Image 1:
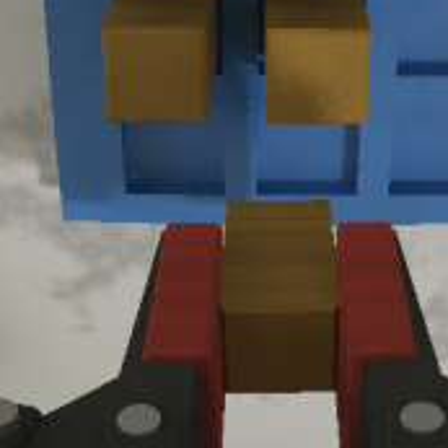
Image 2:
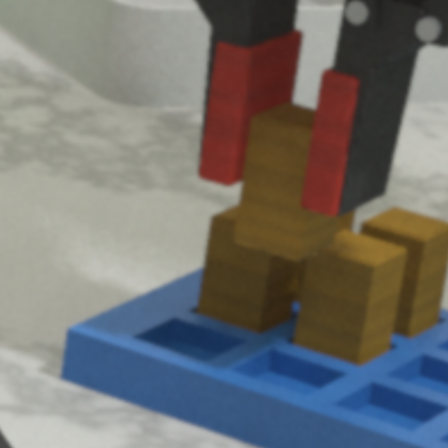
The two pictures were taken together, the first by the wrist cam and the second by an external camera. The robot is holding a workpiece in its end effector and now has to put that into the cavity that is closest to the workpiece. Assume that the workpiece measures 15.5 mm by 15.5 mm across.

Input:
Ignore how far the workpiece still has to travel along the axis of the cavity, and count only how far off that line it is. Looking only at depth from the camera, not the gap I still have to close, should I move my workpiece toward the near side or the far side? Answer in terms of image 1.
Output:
Toward the near side.
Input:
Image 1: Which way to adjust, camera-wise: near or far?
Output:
Near.
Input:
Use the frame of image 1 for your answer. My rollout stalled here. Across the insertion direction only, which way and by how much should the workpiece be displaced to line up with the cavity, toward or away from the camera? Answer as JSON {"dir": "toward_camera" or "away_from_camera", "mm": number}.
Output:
{"dir": "toward_camera", "mm": 1}
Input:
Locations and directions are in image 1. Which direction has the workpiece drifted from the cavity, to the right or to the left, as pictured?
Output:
It has drifted to the left.
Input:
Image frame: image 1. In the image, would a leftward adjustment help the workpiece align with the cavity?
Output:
No
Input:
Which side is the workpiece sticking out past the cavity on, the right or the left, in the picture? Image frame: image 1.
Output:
left
